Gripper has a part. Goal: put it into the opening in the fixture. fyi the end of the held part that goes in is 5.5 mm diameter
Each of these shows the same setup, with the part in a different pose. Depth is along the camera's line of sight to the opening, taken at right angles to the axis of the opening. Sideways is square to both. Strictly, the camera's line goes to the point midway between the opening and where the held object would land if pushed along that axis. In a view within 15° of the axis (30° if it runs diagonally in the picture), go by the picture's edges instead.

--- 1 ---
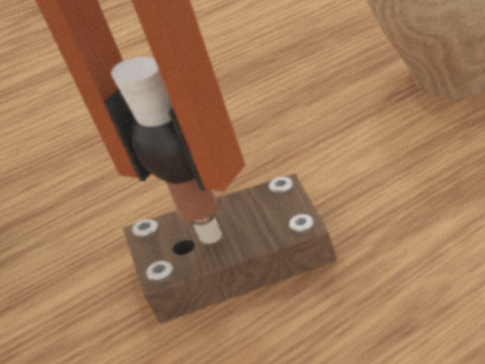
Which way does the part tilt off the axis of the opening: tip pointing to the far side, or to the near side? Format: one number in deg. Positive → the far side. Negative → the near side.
0

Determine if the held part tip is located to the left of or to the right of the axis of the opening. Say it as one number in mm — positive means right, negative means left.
7.2

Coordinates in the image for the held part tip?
[211, 236]

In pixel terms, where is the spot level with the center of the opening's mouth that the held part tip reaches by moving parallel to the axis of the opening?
[214, 244]

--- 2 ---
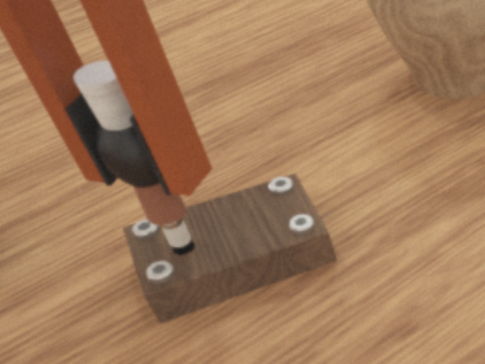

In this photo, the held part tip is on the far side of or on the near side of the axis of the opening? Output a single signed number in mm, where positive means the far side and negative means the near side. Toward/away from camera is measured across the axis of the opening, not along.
0.0

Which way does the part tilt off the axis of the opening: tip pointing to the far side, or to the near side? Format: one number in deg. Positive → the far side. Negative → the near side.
0

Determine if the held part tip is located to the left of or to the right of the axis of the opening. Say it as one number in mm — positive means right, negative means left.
0.0

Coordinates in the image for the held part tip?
[180, 240]

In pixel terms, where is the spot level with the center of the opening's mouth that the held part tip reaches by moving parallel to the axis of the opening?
[183, 247]

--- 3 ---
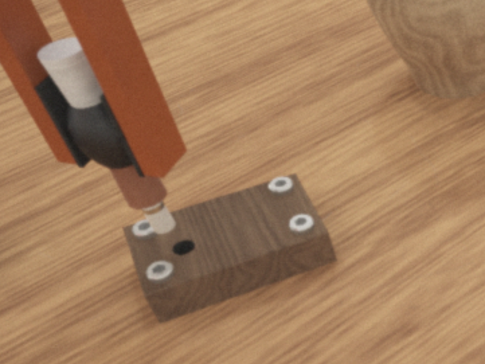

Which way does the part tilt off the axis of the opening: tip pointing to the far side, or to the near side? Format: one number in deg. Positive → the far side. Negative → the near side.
-5

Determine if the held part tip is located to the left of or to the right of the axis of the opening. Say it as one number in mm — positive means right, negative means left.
-1.9

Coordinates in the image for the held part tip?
[164, 227]

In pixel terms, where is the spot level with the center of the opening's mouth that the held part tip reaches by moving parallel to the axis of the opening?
[175, 247]
